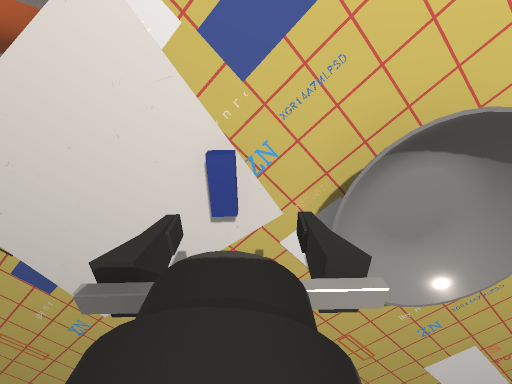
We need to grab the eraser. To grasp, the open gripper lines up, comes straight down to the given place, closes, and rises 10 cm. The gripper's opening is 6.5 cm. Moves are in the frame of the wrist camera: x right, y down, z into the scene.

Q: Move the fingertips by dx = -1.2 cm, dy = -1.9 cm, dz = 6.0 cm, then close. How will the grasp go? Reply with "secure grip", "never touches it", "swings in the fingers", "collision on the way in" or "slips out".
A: never touches it
